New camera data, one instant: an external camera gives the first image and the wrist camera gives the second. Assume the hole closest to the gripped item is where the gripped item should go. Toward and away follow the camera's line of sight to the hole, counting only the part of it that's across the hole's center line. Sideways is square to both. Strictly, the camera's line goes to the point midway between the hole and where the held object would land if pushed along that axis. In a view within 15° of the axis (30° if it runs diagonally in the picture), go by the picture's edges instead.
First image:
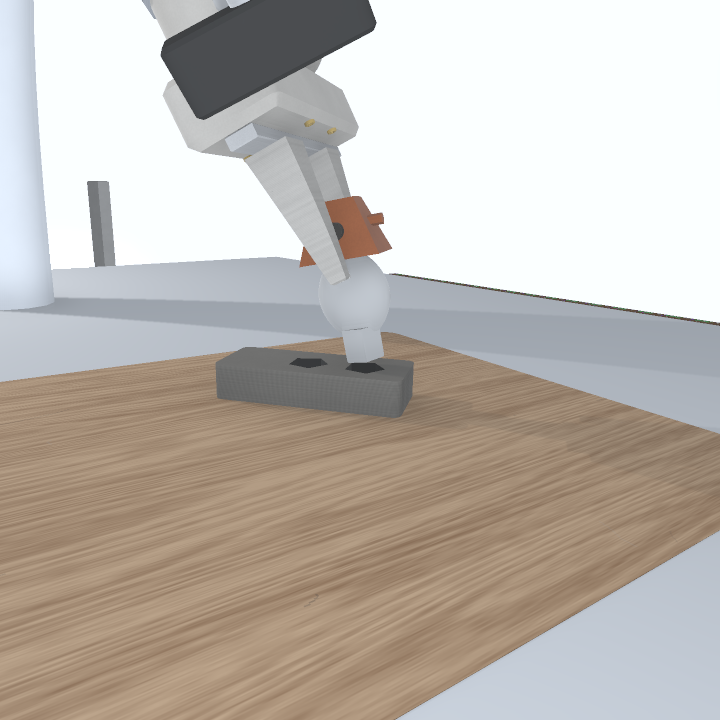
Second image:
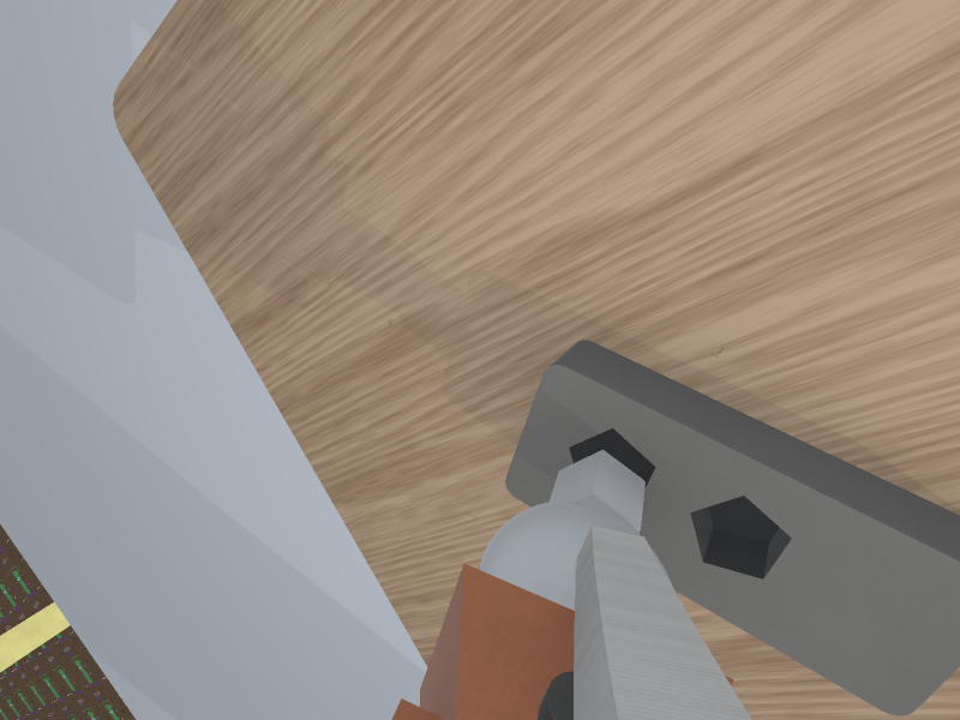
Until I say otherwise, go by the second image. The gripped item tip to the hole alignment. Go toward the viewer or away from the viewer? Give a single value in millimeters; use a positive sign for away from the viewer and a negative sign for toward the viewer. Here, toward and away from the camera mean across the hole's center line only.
-1.9

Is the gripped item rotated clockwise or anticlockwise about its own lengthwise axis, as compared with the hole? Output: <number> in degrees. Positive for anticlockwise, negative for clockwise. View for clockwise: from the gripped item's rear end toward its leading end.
0

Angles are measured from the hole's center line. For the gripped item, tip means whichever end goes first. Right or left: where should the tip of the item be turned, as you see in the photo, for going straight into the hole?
right

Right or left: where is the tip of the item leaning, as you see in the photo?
left

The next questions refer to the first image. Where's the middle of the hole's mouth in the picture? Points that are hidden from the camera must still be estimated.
[364, 367]

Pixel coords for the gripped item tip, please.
[365, 358]

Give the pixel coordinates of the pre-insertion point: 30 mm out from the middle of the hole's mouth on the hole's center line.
[366, 309]

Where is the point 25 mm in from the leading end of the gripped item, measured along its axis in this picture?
[356, 310]

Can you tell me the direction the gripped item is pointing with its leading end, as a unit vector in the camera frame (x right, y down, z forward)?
[0.18, 0.96, 0.21]

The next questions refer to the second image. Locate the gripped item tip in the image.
[601, 485]

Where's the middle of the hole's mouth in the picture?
[610, 469]

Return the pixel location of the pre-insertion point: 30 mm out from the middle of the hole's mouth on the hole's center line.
[562, 544]

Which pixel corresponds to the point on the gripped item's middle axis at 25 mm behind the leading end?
[585, 562]

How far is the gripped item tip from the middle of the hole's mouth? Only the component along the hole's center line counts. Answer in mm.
4.4 mm

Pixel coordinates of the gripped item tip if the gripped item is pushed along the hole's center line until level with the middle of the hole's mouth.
[607, 475]

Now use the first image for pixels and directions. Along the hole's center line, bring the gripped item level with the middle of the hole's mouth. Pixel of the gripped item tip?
[365, 366]

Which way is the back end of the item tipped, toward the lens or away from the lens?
Away from the lens

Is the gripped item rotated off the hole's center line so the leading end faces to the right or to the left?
Right

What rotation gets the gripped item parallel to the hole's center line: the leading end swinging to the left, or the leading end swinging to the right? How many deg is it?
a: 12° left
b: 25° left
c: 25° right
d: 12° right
a
